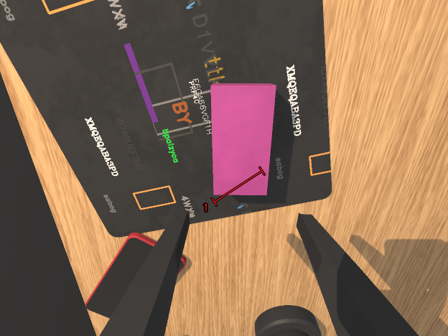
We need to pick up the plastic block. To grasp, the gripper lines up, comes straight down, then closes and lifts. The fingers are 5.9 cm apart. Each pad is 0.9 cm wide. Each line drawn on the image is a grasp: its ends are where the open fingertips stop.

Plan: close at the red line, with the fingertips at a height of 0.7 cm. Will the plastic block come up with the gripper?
No
